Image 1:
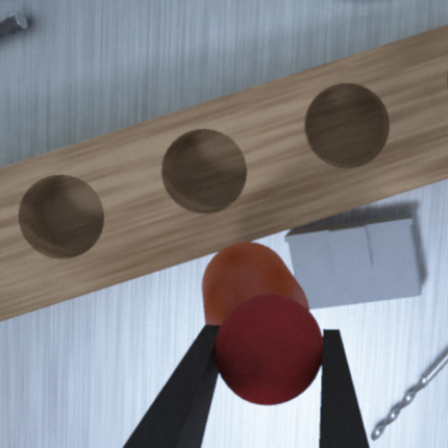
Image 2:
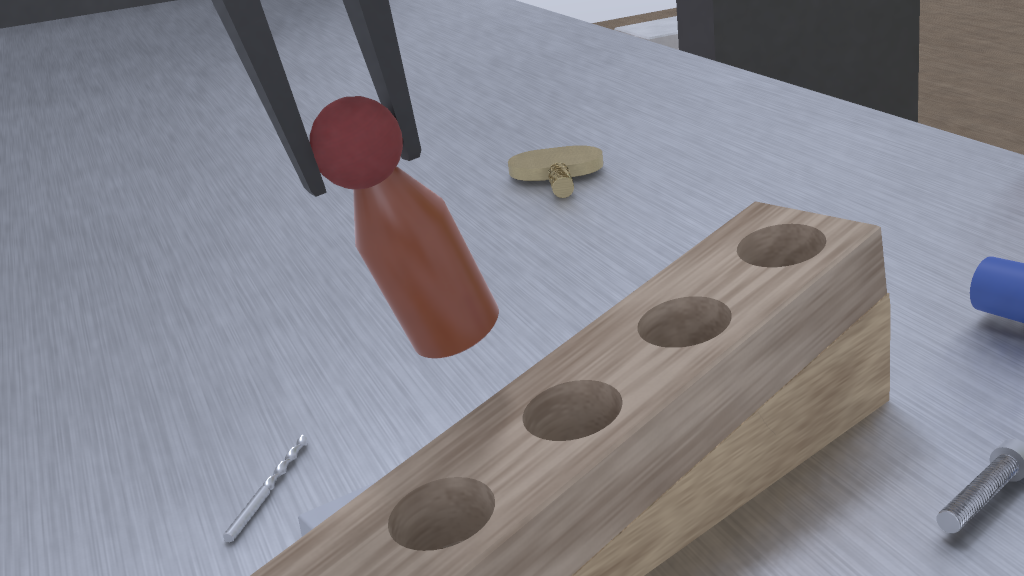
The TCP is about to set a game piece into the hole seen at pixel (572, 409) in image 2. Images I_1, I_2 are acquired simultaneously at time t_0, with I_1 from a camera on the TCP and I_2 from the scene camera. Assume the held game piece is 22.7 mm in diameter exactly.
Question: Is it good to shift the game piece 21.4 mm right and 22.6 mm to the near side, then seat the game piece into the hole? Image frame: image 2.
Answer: Not yet. Swing the game piece's rear end 10° right and 3° to the far side, pivoting on its leading end. Then make that move, and slide it straight in.
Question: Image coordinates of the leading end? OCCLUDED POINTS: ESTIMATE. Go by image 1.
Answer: (246, 284)
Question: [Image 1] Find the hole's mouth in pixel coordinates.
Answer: (204, 171)
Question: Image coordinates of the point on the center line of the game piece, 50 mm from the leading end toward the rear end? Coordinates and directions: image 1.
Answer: (267, 342)
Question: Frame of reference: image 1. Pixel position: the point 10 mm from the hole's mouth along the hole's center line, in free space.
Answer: (198, 174)
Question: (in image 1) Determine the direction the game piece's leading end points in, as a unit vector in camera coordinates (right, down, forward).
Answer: [-0.21, -0.07, 0.98]
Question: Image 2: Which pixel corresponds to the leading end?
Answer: (456, 328)
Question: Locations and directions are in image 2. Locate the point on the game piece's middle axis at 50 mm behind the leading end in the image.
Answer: (364, 157)
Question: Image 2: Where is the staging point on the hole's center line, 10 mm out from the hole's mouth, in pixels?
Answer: (563, 374)
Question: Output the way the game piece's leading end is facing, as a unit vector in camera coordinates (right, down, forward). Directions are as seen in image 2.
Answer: [0.39, 0.77, 0.51]
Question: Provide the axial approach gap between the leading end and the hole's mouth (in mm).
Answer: 16.1 mm
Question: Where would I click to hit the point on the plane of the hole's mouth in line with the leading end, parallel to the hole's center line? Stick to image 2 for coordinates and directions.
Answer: (472, 382)
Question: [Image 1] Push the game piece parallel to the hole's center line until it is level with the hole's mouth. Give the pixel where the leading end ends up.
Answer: (252, 272)
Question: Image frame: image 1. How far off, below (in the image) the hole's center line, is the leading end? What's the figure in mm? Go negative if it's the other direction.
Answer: 28.2
